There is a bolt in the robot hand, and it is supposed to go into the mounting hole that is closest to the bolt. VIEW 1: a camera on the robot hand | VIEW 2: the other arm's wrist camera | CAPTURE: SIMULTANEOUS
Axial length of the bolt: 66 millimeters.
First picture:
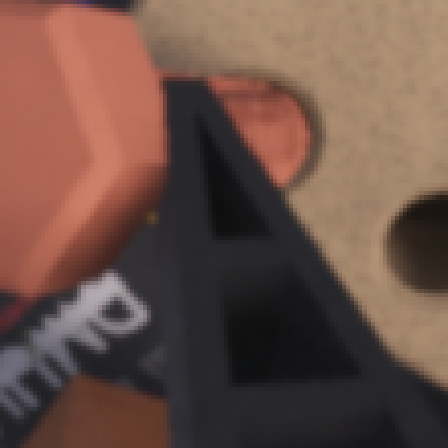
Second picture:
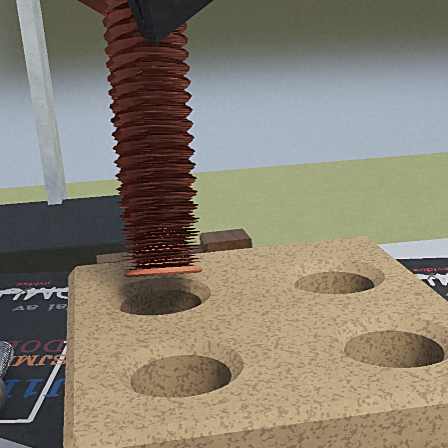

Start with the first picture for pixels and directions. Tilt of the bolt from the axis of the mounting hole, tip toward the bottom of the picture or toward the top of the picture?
Down
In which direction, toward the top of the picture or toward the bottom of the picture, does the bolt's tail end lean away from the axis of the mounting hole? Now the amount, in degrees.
12° up
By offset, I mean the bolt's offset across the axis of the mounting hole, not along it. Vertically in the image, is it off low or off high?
High
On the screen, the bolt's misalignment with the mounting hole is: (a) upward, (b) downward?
(a) upward
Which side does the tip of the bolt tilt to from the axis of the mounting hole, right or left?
Right
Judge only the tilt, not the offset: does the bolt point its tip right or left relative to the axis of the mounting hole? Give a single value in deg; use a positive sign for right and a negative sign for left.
15
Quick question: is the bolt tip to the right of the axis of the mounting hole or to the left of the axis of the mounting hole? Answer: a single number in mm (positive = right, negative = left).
0.6
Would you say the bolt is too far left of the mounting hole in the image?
No
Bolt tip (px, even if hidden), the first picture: [255, 138]
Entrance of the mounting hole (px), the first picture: [253, 136]
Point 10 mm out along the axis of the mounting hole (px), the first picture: [245, 153]
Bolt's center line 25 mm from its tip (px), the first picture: [177, 140]
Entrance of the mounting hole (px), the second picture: [159, 295]
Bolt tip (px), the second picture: [163, 274]
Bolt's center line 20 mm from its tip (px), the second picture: [155, 170]
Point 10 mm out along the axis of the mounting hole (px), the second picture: [155, 246]
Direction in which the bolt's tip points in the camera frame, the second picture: [0.07, 0.99, 0.12]
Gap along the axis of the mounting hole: 4.2 mm
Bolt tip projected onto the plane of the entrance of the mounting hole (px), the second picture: [165, 294]
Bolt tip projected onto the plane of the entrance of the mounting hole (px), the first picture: [258, 131]
